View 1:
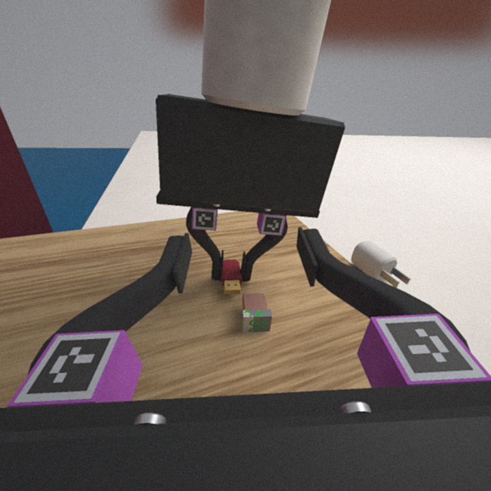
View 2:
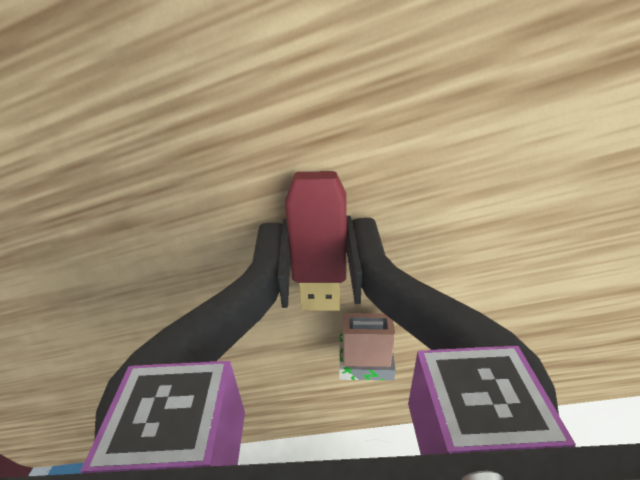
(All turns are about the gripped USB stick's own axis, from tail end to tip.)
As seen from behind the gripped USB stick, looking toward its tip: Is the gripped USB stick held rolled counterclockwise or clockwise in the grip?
Clockwise
